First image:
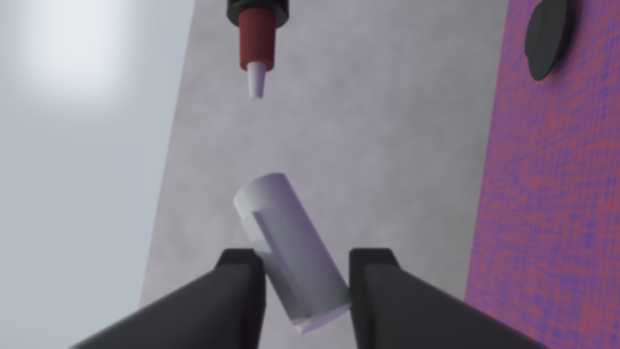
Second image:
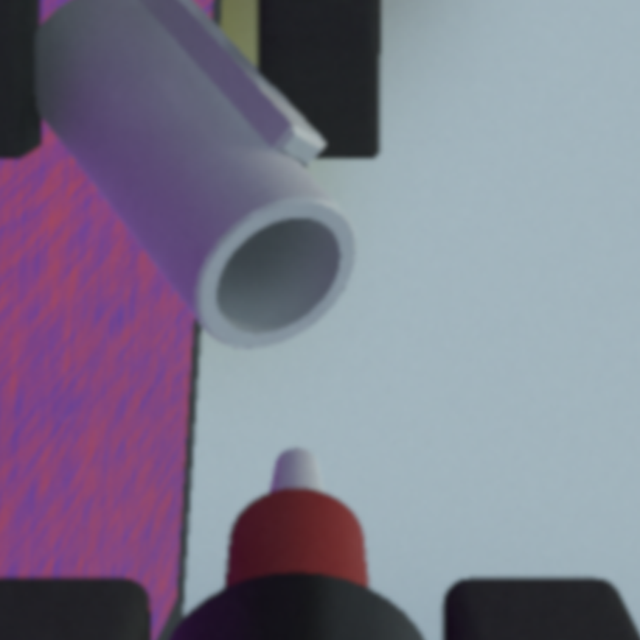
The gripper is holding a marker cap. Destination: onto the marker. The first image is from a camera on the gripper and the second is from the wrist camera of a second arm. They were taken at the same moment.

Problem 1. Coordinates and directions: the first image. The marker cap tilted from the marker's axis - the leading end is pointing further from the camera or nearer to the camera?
further
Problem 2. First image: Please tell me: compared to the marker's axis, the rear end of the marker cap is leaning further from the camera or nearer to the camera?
nearer
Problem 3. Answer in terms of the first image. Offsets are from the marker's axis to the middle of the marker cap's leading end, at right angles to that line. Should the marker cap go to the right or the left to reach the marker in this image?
The left
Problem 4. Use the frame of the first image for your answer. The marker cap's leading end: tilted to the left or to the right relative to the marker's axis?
left
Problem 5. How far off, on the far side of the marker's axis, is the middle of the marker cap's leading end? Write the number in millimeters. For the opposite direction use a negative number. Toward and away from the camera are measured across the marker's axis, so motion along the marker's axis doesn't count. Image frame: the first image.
-2
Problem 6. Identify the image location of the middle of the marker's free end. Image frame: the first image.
(256, 99)
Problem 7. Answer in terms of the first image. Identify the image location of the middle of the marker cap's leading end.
(259, 188)
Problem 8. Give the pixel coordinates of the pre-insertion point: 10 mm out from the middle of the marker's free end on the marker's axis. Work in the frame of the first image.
(255, 137)
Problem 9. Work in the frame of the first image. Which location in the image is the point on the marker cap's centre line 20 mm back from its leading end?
(299, 262)
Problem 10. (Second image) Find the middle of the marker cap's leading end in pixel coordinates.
(279, 276)
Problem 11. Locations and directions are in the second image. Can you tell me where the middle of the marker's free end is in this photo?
(296, 465)
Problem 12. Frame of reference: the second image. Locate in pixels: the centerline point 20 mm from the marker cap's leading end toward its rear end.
(166, 140)
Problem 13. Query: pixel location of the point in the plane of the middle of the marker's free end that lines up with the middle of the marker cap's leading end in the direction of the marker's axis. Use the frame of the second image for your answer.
(276, 444)
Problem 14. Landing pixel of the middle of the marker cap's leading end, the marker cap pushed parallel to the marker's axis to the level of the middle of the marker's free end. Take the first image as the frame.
(261, 96)
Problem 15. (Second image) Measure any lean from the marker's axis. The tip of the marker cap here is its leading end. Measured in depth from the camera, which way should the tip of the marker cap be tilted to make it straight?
Toward the camera
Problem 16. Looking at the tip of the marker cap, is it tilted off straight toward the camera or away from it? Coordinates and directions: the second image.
Away
